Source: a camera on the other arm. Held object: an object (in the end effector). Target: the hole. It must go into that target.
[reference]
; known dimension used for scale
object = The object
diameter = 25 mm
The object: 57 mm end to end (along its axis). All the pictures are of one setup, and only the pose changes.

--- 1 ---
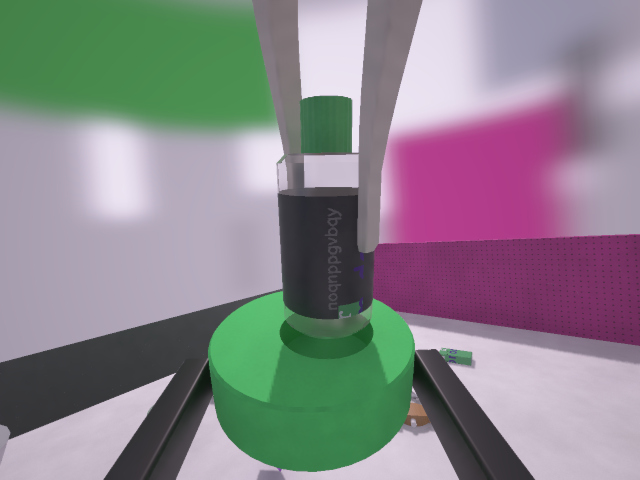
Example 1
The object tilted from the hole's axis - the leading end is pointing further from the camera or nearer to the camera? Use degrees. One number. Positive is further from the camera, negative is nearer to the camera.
0
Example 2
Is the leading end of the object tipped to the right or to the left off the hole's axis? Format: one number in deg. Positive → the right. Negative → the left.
0
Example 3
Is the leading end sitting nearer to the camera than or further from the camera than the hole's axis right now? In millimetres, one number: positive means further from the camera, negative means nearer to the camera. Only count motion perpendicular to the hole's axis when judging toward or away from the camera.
-0.3
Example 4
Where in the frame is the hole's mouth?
(326, 328)

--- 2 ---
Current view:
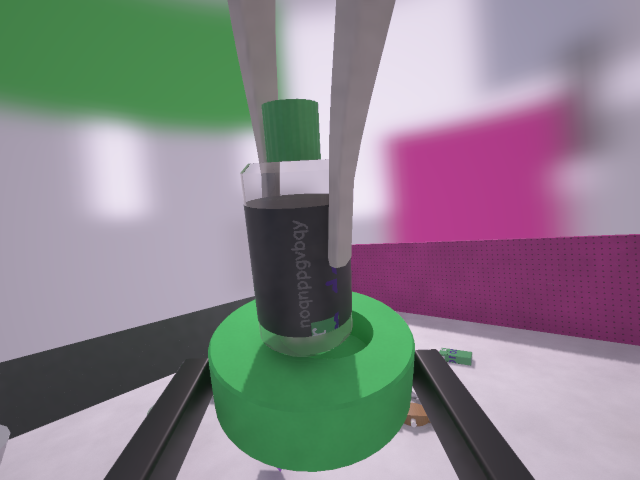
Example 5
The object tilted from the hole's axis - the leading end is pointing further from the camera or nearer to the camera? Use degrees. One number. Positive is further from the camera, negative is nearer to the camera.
1
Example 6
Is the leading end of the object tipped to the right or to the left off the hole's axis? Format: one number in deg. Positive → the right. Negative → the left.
2
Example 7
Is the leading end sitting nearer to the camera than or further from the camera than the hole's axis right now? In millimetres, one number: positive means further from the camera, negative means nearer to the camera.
-4.8
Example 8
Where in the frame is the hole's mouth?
(326, 328)

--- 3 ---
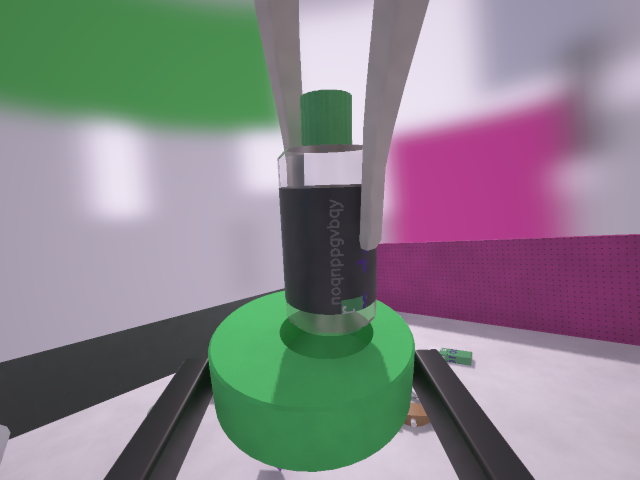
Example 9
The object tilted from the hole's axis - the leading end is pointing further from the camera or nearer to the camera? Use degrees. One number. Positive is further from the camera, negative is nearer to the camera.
-3
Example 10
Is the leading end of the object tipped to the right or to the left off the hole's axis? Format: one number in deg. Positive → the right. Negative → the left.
1
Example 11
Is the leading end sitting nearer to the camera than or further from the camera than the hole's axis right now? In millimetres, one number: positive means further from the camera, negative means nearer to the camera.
-1.7
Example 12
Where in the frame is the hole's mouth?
(326, 328)

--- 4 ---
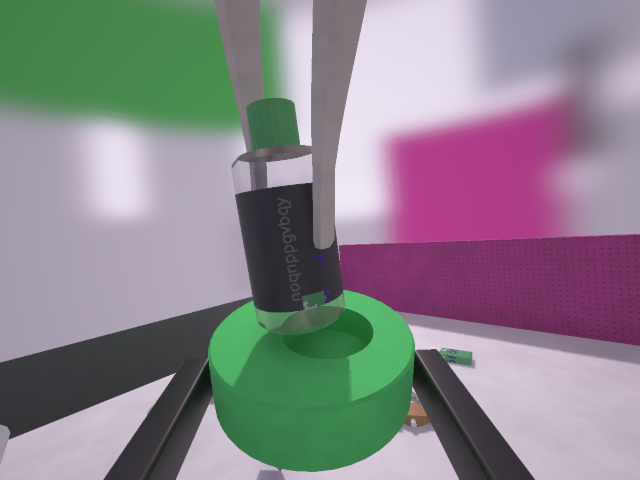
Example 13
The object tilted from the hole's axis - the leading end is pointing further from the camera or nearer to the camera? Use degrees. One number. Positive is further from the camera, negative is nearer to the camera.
-8
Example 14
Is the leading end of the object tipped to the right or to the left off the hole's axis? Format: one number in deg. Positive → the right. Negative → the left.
7
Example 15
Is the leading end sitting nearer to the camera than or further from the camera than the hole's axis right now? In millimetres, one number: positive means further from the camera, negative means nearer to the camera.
-1.4
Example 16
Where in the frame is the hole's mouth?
(326, 328)

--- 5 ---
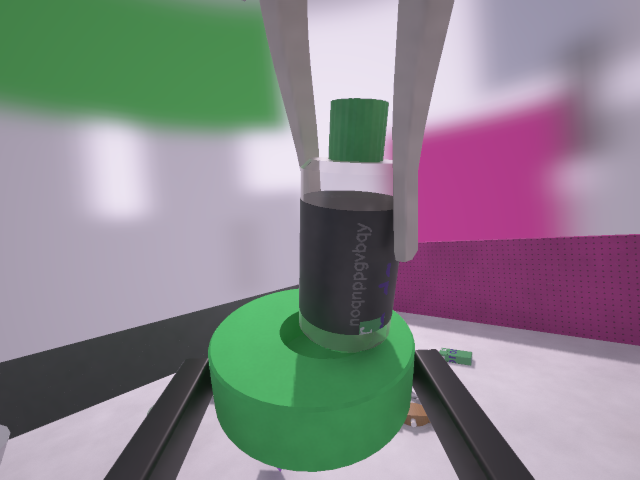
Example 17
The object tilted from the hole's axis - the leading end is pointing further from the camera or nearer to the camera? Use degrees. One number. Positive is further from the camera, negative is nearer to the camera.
4
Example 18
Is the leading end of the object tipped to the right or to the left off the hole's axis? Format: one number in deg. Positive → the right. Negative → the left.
-3
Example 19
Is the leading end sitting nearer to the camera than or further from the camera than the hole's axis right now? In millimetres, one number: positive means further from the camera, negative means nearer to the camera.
-2.7
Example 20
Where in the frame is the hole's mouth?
(326, 328)

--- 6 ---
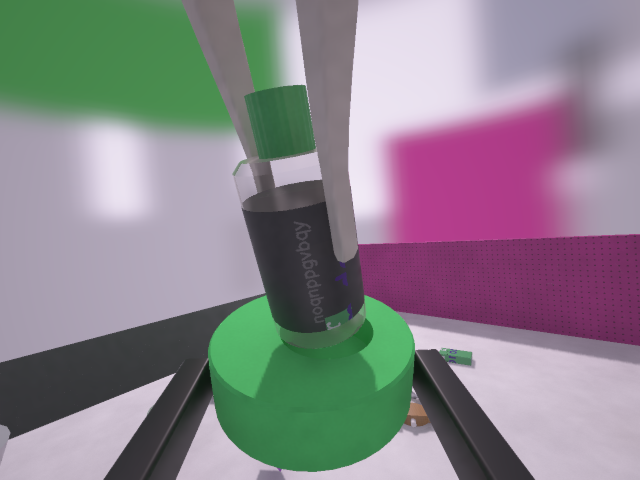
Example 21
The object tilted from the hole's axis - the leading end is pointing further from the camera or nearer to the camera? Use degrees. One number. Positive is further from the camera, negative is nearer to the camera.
8
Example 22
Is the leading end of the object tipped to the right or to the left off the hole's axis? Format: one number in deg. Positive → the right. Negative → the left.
8
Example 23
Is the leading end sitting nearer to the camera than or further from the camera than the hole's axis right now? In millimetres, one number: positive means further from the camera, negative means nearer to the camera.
-3.5
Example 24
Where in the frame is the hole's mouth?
(326, 328)

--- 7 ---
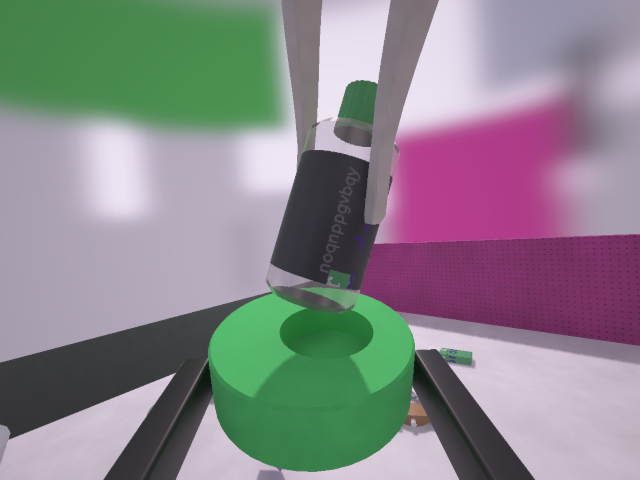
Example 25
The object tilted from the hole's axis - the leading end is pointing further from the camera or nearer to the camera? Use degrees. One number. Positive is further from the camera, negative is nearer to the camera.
-15
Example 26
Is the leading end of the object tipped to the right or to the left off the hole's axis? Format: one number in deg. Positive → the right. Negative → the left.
-18
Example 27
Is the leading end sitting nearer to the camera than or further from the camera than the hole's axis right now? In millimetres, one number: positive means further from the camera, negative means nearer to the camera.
-4.1
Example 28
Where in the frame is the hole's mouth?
(326, 328)

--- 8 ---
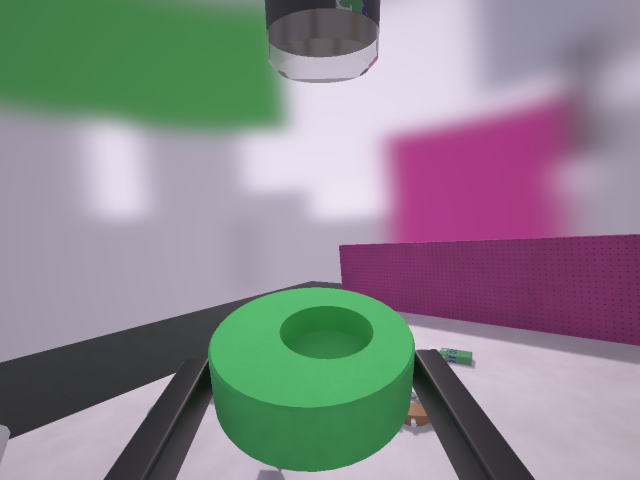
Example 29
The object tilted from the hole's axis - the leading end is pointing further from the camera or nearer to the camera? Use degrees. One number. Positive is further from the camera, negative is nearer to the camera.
0
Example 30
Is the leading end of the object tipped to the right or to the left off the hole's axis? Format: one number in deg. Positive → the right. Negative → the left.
0
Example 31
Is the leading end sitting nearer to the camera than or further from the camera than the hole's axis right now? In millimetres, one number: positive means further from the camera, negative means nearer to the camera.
0.0
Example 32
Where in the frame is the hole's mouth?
(326, 328)
